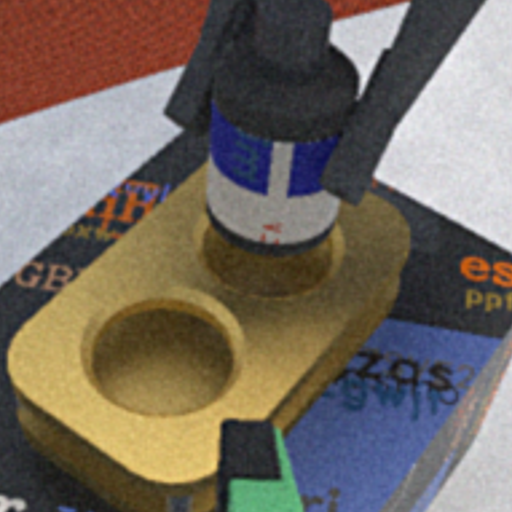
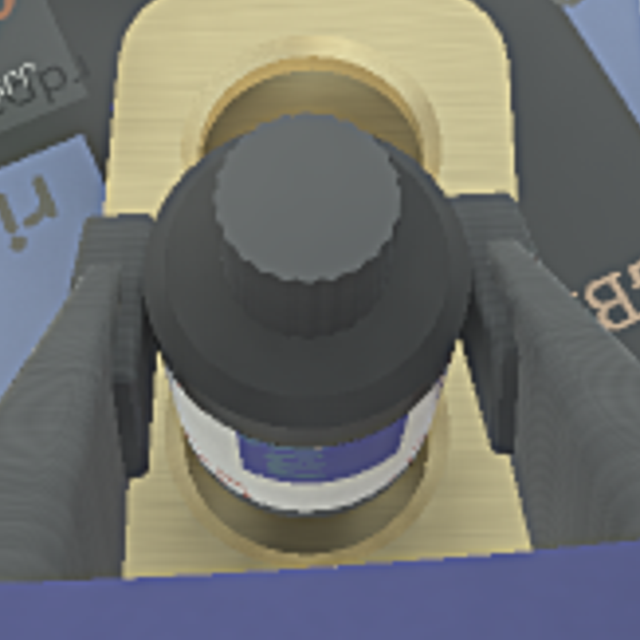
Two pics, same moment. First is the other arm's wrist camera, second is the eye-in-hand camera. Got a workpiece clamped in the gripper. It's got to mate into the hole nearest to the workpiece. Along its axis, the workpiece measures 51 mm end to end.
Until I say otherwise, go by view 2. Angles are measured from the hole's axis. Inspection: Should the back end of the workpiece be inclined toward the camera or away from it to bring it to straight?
The back end should be inclined 2° away from the camera.
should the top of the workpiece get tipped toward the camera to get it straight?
no
